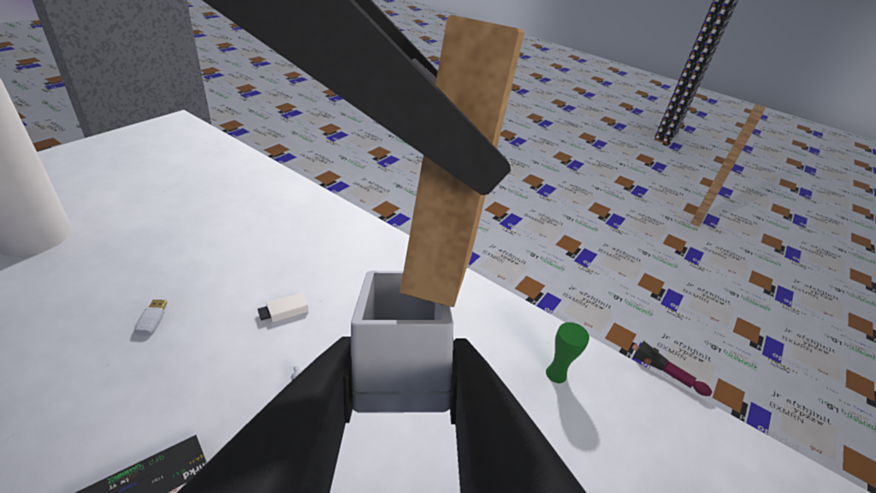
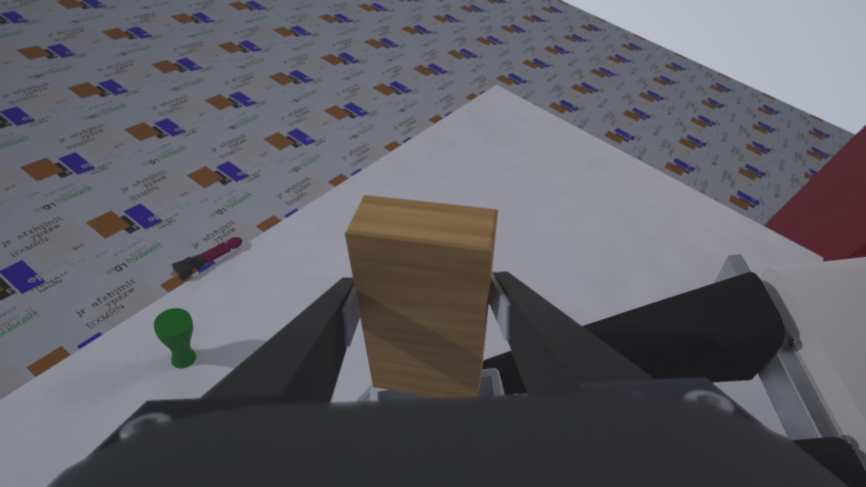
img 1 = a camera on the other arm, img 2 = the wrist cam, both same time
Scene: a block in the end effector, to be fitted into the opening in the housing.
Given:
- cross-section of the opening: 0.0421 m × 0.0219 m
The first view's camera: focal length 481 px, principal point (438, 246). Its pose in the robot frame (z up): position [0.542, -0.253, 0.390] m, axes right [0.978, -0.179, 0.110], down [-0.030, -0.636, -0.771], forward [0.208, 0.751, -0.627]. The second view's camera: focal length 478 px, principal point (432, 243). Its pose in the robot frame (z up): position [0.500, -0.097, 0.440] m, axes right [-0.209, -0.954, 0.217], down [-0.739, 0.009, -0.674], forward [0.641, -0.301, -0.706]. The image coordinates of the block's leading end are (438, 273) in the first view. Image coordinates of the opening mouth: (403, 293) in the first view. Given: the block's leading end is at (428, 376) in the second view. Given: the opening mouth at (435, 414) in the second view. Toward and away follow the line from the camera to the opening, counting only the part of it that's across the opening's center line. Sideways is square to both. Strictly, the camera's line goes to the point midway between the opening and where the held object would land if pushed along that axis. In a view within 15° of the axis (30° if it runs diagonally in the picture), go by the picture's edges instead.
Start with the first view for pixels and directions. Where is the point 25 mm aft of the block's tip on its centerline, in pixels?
(454, 198)

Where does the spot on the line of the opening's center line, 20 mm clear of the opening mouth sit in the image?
(404, 231)

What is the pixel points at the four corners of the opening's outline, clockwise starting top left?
(374, 272), (435, 273), (442, 320), (361, 320)

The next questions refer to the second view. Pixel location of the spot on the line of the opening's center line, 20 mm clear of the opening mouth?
(422, 392)

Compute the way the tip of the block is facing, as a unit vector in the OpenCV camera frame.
[0.01, 0.74, 0.68]

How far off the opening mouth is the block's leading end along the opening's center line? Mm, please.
6.6 mm

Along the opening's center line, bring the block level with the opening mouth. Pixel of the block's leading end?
(432, 384)

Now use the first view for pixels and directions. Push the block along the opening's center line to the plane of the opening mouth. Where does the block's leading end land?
(438, 293)

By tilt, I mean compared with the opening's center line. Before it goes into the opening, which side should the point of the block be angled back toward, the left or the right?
It should be angled back toward the right.

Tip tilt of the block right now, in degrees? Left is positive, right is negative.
+9°

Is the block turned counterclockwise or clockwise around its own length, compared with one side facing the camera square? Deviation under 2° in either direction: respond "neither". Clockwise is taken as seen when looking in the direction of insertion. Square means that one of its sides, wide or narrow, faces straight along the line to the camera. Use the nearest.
clockwise

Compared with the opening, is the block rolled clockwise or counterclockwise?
clockwise

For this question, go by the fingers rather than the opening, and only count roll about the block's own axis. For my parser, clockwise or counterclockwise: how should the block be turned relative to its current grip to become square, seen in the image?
counterclockwise

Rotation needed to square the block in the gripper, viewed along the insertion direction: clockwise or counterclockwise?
Counterclockwise

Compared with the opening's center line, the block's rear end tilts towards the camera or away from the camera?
towards

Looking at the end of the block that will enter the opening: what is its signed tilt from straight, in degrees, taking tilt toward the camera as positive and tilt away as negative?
-12°

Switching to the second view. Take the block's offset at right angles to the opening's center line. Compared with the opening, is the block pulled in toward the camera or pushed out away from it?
Pushed out

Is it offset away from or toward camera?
Away
